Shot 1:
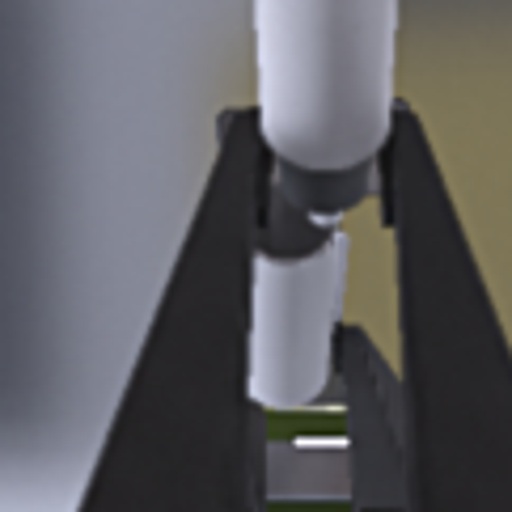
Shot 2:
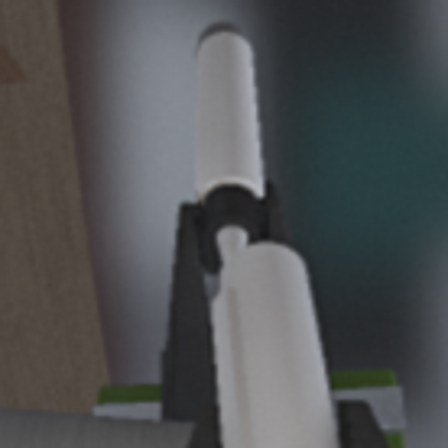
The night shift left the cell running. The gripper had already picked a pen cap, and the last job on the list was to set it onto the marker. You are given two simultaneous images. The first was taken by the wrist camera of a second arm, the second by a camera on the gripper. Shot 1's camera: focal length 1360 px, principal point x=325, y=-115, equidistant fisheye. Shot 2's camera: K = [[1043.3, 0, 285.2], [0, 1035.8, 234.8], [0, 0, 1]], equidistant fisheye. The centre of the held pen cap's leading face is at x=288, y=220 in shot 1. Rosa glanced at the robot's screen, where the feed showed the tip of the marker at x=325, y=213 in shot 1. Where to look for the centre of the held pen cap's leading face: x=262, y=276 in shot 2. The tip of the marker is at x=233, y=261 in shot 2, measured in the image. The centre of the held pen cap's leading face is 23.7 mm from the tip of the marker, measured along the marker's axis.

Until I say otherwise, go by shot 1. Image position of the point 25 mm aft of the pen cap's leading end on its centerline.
x=285, y=295

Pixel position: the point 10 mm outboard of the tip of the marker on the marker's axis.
x=325, y=250

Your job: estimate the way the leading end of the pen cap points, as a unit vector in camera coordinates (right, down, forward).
[0.04, -0.73, -0.68]

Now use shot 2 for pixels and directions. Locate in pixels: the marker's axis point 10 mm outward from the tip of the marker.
x=234, y=289

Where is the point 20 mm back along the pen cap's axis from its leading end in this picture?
x=272, y=342

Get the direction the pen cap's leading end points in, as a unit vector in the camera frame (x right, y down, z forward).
[-0.10, -0.59, 0.80]

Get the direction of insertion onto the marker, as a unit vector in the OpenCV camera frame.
[-0.07, -0.60, 0.80]

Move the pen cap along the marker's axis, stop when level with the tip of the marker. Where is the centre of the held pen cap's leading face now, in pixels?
x=257, y=209

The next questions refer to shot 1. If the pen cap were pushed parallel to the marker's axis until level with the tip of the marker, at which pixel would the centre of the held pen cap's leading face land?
x=284, y=134

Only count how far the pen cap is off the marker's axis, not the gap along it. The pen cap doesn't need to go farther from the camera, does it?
No, it doesn't.

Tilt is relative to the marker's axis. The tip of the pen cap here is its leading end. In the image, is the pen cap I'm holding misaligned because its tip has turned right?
Yes

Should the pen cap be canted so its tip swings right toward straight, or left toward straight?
Left

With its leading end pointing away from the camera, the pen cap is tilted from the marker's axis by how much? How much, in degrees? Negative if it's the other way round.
-0.4

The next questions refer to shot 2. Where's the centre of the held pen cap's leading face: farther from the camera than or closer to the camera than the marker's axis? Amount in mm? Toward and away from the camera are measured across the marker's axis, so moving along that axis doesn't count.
14.3 mm closer

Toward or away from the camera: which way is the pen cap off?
Toward the camera

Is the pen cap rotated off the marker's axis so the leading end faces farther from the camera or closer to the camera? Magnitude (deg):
0.4° farther
